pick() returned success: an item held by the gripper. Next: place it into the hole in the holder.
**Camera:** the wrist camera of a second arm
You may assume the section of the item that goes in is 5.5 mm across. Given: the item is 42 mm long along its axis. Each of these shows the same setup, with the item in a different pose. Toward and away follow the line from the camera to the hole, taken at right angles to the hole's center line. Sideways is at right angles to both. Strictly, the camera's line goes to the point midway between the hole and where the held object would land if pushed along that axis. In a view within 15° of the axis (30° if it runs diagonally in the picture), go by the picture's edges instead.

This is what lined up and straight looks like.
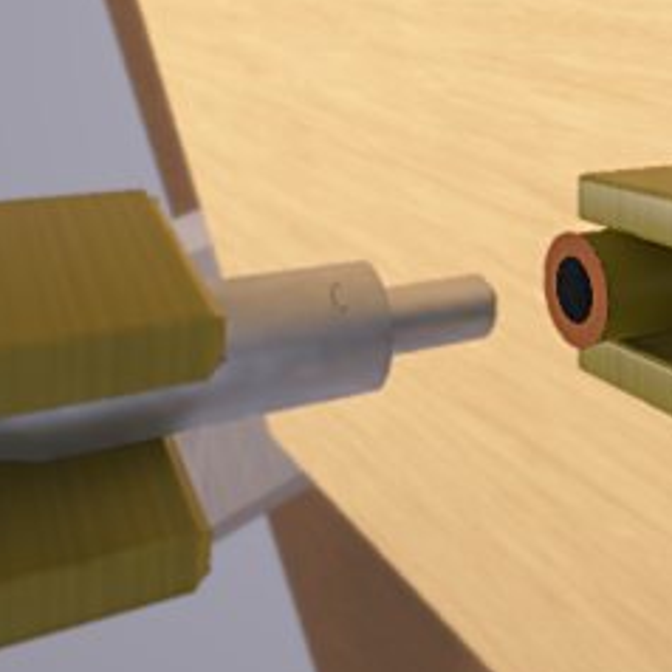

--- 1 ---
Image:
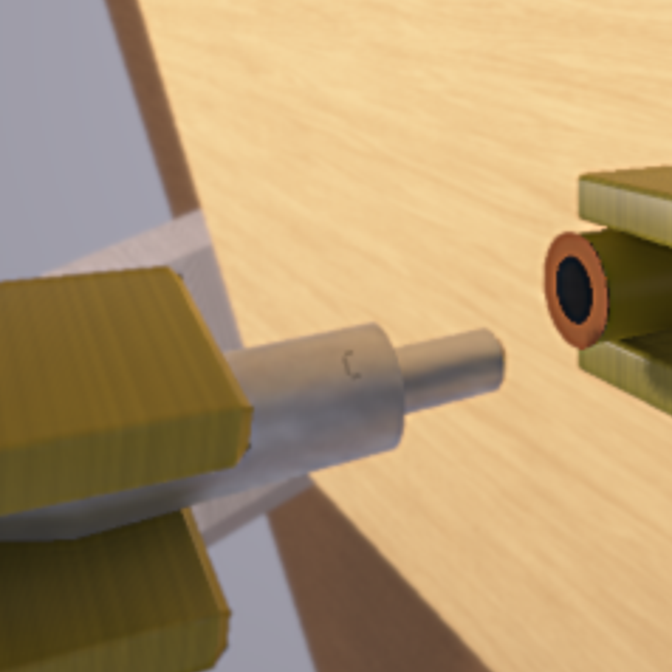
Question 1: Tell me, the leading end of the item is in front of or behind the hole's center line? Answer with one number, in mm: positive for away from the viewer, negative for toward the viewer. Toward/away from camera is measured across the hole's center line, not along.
+3.6
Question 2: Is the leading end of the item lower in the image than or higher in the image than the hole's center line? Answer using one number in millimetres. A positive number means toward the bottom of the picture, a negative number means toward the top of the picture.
+4.5
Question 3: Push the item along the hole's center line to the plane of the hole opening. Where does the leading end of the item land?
(562, 344)

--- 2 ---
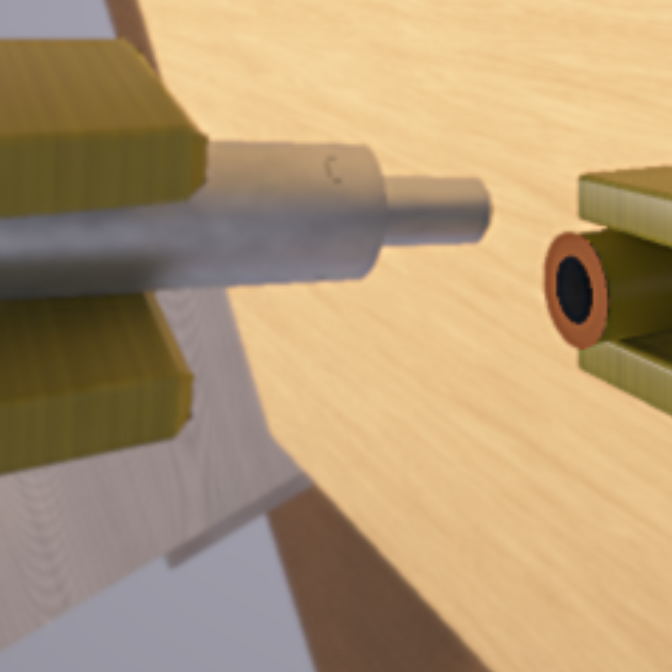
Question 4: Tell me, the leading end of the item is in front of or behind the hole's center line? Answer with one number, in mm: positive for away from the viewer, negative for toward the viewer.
-5.1
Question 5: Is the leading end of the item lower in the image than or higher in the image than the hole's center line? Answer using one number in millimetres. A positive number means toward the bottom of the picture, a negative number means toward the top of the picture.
-7.7
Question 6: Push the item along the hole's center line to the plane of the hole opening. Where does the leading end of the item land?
(592, 197)

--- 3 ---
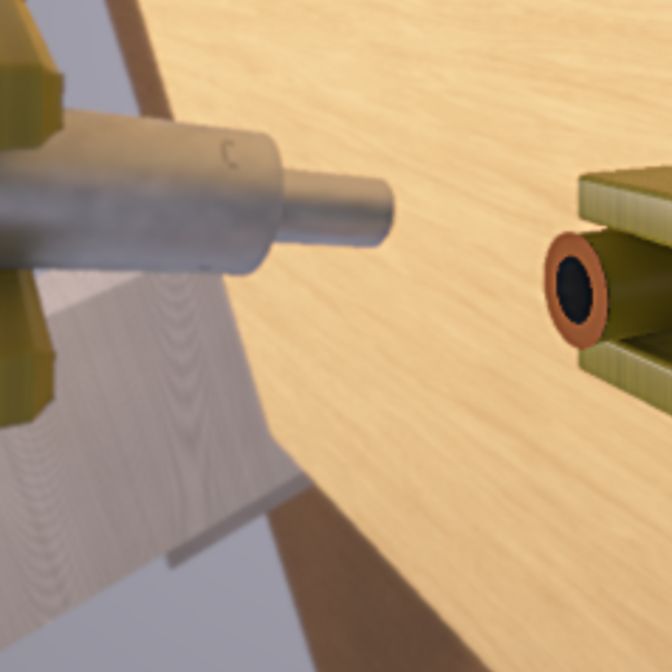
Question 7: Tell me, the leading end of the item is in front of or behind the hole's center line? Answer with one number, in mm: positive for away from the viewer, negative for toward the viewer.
-4.2
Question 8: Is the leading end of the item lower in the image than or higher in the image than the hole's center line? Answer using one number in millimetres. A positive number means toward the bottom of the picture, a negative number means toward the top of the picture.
-8.4
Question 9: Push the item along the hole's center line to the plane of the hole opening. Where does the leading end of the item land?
(586, 191)

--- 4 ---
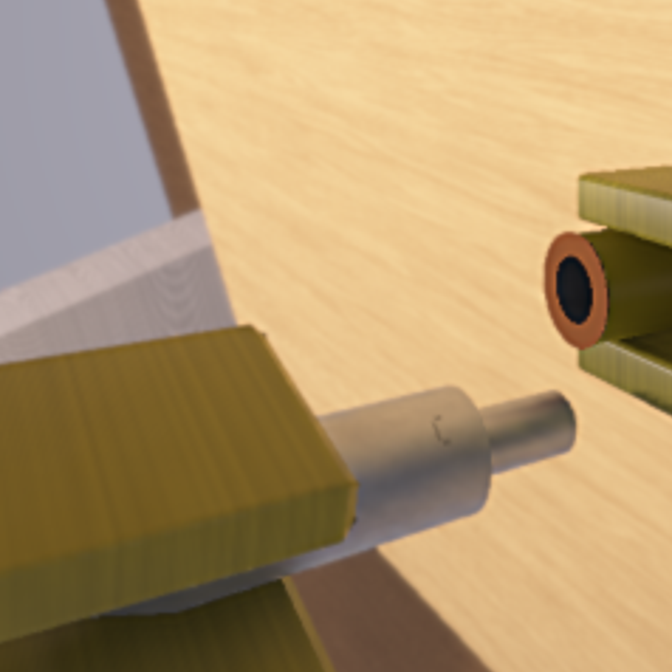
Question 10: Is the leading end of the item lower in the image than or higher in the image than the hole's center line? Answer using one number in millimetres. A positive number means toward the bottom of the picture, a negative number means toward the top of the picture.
+10.7
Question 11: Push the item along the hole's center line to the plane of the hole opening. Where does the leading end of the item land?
(577, 416)

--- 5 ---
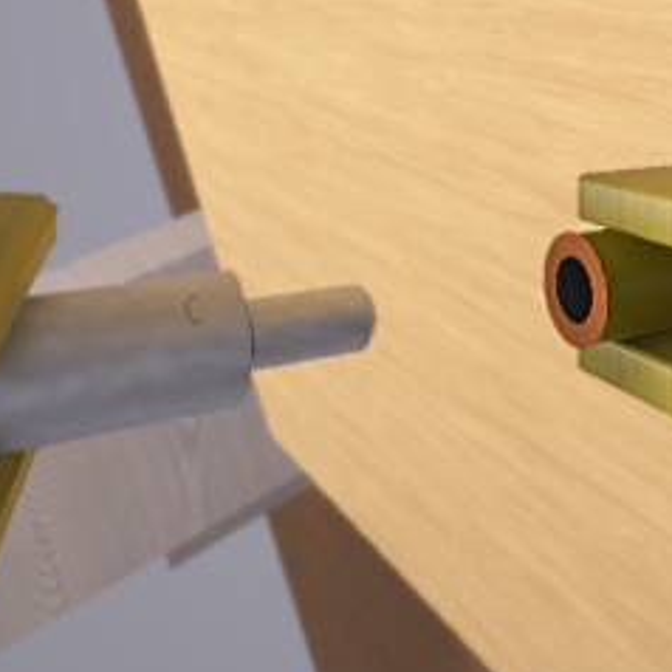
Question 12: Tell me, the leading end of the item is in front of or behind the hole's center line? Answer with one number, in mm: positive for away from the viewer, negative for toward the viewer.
+2.4
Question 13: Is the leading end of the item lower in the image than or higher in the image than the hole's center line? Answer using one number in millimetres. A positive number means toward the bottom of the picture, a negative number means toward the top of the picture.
-0.7
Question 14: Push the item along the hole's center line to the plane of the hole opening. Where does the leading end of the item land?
(559, 284)
